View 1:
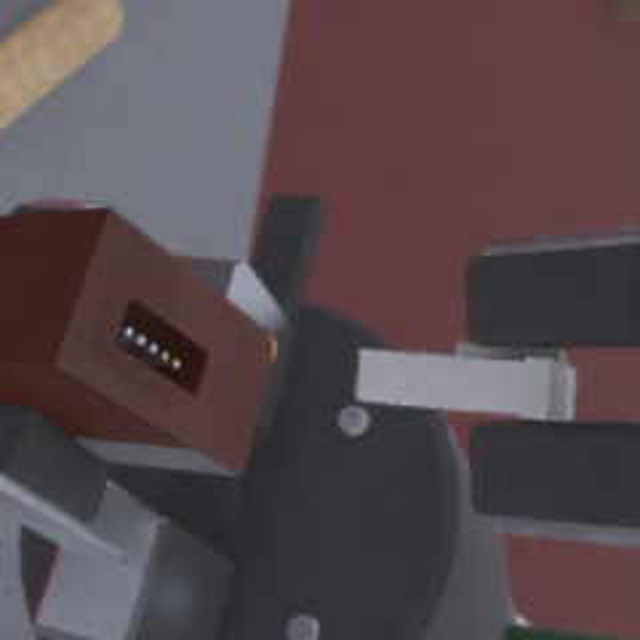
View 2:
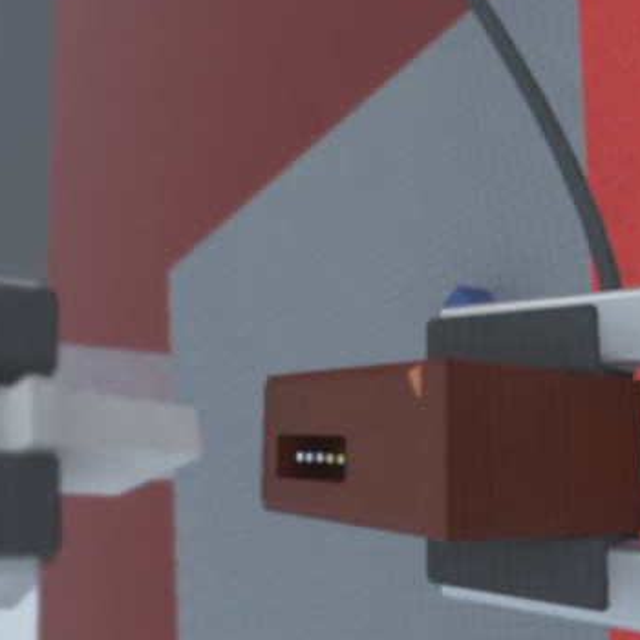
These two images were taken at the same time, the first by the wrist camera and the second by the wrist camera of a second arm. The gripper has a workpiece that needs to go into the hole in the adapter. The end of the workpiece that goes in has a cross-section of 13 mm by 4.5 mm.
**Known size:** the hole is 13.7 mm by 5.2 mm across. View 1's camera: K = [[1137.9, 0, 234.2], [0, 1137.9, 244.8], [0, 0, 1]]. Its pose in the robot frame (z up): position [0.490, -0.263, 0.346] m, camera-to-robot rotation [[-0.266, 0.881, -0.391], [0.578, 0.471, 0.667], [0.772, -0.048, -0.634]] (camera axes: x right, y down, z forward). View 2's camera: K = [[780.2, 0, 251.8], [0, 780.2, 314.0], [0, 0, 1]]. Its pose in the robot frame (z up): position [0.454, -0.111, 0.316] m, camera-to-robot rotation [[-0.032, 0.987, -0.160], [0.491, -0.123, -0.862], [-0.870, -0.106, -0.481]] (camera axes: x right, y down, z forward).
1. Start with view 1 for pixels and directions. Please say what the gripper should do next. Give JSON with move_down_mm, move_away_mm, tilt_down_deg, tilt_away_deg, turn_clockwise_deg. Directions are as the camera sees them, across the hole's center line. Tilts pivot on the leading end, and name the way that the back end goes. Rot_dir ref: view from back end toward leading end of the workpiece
{"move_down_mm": -2.1, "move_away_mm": -5.7, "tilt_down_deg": -2, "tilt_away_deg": -13, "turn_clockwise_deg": 19}
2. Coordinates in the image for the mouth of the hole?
(164, 348)
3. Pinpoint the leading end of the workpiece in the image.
(377, 378)
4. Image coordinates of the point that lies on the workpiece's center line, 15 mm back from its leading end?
(541, 391)
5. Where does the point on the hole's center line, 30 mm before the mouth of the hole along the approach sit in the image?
(428, 355)
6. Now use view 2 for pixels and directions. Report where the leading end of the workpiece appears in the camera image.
(155, 453)
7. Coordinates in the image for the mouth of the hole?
(308, 457)
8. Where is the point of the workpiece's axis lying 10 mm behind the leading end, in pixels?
(60, 445)
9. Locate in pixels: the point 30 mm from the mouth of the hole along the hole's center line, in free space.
(46, 451)
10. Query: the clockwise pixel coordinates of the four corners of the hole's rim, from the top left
(276, 433), (346, 435), (346, 484), (275, 477)
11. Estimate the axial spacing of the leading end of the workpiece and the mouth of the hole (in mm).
21.6 mm
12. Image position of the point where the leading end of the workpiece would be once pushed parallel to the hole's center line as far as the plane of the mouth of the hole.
(342, 457)
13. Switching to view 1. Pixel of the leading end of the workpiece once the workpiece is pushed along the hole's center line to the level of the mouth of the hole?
(200, 370)
